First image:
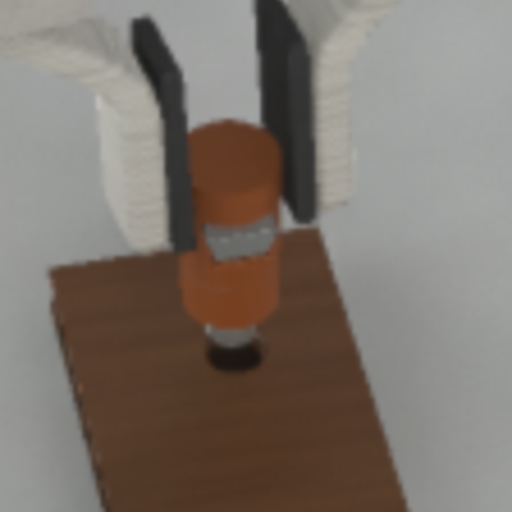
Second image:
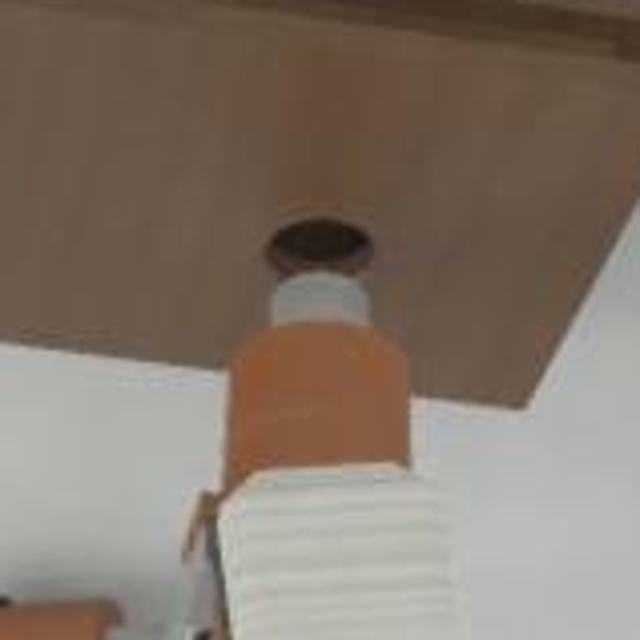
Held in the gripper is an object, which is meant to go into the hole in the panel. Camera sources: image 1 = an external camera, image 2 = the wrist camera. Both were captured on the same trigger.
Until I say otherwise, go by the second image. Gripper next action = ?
It's lined up and straight, so guide it straight in.
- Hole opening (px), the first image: (234, 350)
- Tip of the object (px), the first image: (231, 328)
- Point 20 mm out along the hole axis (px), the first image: (233, 217)
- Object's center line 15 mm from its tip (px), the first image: (229, 228)
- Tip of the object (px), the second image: (319, 300)
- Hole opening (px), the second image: (320, 256)
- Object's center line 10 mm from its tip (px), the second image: (317, 444)
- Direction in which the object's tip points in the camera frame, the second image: [0.08, -0.87, 0.48]
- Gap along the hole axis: 3.5 mm
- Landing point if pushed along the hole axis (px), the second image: (320, 252)
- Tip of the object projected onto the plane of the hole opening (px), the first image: (231, 350)
